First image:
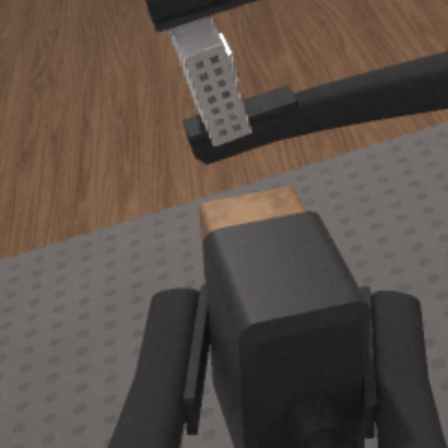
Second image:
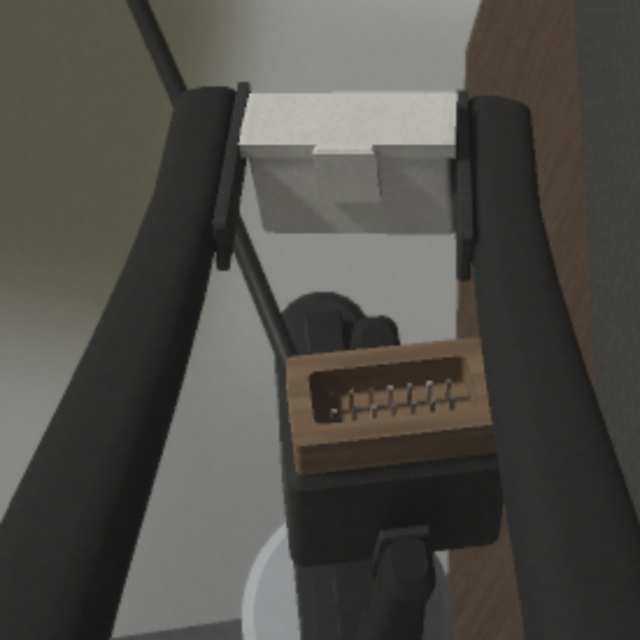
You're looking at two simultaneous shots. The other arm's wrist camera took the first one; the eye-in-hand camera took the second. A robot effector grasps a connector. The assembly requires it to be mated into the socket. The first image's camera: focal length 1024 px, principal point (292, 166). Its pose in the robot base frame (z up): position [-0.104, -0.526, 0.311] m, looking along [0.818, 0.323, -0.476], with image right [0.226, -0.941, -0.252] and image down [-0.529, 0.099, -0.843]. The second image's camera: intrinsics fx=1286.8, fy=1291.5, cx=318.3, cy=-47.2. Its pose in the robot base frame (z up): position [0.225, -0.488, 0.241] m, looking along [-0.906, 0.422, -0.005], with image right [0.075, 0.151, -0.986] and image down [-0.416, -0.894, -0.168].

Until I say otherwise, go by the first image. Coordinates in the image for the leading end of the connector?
(219, 97)
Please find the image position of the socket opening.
(250, 270)
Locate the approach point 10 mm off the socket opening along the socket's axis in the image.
(235, 234)
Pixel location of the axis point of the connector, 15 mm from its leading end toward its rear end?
(200, 56)
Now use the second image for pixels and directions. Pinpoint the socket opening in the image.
(392, 389)
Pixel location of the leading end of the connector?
(360, 209)
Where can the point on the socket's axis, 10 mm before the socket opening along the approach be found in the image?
(393, 347)
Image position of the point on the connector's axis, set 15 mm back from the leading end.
(348, 121)
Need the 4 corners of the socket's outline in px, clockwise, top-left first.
(307, 372), (466, 355), (479, 406), (314, 425)
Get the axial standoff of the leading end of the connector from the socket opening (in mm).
46.1 mm
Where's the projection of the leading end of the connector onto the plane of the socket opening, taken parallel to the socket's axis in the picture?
(358, 430)
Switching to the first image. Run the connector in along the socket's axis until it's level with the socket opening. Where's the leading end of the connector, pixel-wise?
(286, 234)
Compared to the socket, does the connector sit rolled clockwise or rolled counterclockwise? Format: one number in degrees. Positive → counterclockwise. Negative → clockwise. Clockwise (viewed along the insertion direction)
-14
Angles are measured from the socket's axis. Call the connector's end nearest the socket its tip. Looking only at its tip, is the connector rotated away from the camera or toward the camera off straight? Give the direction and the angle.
Away from the camera, 6°
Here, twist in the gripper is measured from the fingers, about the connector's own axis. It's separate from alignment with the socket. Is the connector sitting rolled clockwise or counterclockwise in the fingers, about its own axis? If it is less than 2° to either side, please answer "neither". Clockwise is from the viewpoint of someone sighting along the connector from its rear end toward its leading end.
Clockwise
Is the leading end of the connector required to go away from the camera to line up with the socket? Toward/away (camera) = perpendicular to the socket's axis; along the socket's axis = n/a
Yes
